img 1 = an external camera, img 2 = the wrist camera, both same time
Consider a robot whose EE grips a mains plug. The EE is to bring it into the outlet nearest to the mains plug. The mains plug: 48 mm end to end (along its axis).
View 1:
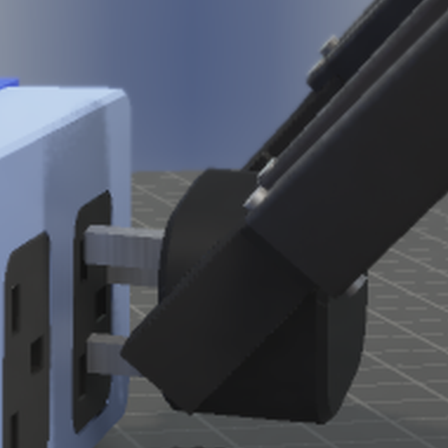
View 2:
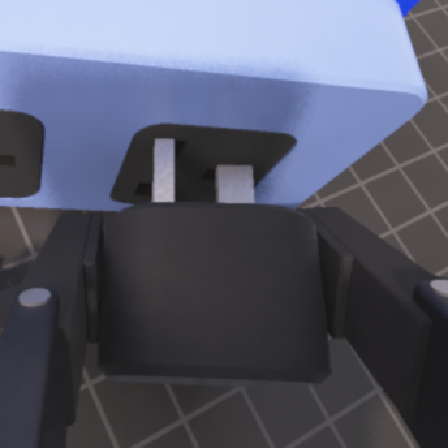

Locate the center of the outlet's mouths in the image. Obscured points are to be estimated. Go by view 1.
(93, 310)

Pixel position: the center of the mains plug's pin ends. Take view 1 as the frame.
(99, 280)

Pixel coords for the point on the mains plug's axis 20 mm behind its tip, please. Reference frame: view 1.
(201, 288)

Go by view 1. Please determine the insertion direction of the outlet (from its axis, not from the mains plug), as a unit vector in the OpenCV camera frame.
[-0.99, -0.01, 0.15]

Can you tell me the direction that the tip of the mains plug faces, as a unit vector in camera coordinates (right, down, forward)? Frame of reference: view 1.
[-0.98, -0.05, 0.21]

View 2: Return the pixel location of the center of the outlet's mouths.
(194, 173)

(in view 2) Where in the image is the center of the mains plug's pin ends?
(201, 167)

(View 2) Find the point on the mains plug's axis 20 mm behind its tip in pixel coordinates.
(203, 247)

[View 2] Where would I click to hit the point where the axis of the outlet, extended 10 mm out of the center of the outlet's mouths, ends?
(197, 210)

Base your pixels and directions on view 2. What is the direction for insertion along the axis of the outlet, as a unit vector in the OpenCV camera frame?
[-0.03, -0.92, 0.39]

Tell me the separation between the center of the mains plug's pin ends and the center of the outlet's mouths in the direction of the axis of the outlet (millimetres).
1.2

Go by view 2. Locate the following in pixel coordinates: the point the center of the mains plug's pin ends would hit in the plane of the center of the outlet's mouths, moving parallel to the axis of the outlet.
(201, 162)

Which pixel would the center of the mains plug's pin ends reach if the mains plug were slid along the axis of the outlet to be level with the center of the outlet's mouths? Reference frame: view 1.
(93, 279)

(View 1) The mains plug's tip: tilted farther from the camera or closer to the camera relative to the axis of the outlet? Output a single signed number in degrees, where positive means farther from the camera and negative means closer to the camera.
3

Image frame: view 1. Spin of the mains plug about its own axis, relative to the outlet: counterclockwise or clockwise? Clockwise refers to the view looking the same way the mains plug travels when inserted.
Counterclockwise

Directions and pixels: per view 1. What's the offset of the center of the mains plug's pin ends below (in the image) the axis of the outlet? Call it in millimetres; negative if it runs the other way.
-5.8

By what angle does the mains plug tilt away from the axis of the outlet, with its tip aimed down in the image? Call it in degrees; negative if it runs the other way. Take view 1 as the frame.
-3

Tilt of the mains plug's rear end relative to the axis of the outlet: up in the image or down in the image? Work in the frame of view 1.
Down

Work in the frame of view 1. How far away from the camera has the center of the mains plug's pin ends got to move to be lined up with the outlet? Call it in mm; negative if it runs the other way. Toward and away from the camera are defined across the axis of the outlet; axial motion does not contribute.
1.2

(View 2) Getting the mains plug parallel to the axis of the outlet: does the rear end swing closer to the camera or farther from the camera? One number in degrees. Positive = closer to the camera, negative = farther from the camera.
1
